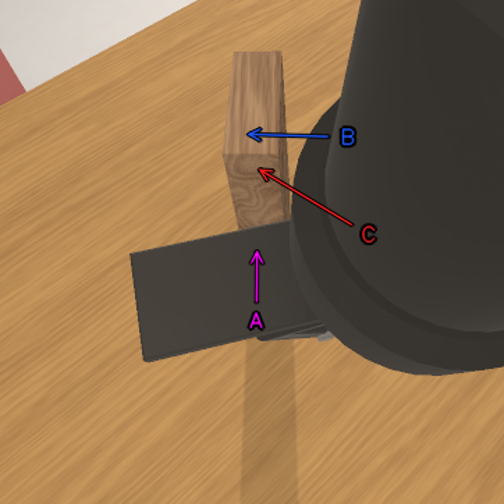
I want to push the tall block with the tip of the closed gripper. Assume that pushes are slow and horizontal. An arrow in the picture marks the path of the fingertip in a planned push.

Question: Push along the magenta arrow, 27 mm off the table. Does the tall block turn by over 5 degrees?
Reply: No.
